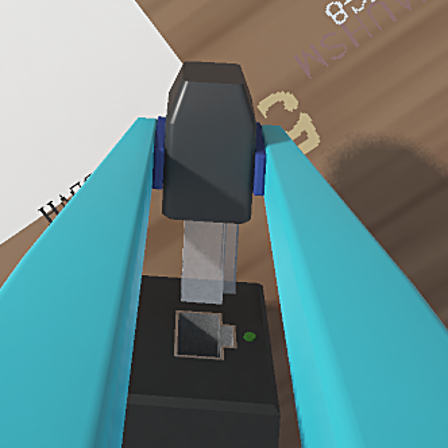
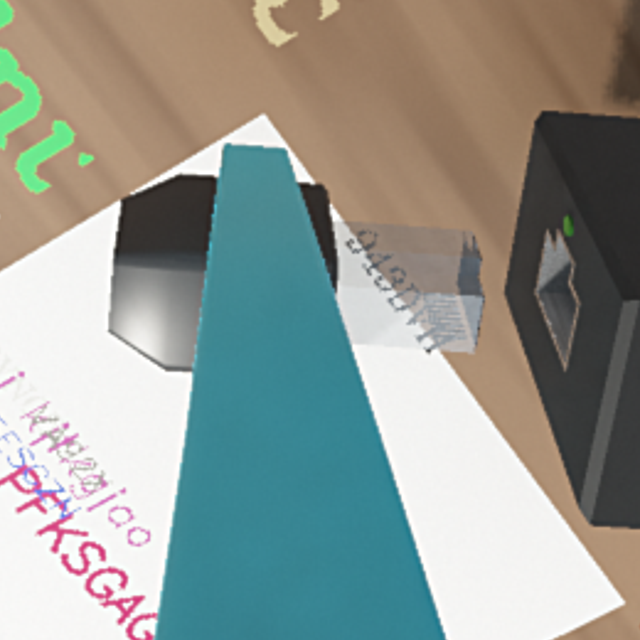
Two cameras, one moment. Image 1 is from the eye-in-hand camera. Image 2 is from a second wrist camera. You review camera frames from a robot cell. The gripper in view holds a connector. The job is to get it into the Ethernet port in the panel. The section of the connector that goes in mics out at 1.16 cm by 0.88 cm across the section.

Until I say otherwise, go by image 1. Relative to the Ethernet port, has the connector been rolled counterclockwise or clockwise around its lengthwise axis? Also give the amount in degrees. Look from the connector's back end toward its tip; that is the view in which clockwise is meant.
0°

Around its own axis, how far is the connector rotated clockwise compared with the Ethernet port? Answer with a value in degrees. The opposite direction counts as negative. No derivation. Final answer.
0

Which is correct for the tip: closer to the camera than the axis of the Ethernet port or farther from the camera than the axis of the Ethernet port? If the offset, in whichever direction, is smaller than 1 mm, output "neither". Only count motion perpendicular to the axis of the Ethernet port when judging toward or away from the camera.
neither

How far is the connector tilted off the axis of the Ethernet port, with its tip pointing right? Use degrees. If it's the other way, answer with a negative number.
0
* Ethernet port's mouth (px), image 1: (198, 334)
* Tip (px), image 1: (201, 284)
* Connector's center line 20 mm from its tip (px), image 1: (207, 171)
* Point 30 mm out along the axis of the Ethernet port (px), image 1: (207, 165)
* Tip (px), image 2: (470, 290)
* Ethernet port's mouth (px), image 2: (556, 297)
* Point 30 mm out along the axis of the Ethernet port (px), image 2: (267, 276)
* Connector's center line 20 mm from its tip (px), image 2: (277, 275)
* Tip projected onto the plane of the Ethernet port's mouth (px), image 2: (556, 296)
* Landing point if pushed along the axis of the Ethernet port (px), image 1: (198, 333)

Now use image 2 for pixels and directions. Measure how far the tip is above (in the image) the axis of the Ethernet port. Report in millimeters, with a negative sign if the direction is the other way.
0.1
